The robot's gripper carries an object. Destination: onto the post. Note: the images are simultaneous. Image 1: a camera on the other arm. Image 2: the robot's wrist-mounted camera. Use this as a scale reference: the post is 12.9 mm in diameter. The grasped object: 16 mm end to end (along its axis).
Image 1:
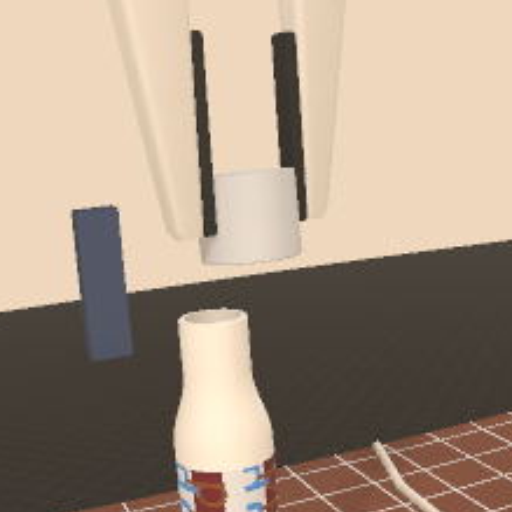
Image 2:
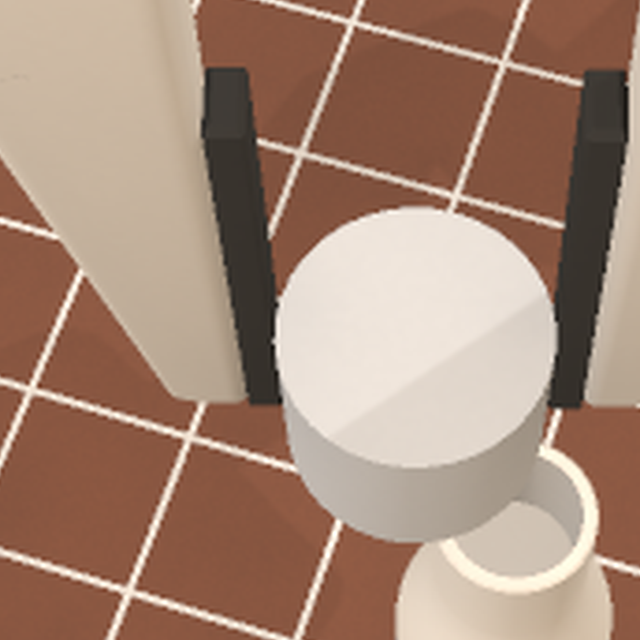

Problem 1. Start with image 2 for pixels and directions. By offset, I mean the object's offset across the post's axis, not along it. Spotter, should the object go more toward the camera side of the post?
Yes

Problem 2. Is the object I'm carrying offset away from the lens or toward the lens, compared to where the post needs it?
It's offset away from the lens.

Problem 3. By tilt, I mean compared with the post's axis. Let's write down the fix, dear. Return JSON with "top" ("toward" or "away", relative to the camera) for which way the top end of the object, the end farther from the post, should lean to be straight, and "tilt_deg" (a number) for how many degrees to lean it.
{"top": "away", "tilt_deg": 3}

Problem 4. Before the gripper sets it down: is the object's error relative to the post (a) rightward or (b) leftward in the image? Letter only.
b

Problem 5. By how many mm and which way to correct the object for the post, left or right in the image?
8 mm right
